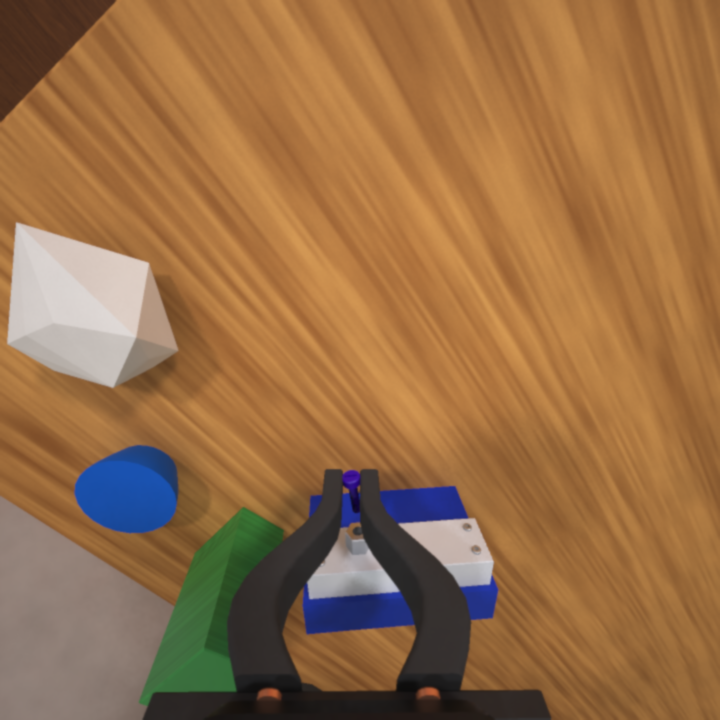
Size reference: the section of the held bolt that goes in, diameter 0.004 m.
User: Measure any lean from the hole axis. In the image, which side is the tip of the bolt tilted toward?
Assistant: Right
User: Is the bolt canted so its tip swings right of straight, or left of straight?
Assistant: Right
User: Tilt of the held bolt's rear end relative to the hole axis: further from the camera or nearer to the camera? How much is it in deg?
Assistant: 0°
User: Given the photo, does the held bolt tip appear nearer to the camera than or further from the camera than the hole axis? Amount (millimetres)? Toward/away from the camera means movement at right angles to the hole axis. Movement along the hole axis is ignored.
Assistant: further, 2.9 mm
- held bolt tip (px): (357, 510)
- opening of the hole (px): (358, 530)
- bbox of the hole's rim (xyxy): [352, 526, 363, 535]
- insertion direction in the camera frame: [0.02, 0.91, 0.42]
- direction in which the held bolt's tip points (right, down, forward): [0.13, 0.90, 0.42]
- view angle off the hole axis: 41°
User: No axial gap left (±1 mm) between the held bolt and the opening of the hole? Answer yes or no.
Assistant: no
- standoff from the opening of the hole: 9.1 mm
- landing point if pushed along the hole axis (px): (357, 525)
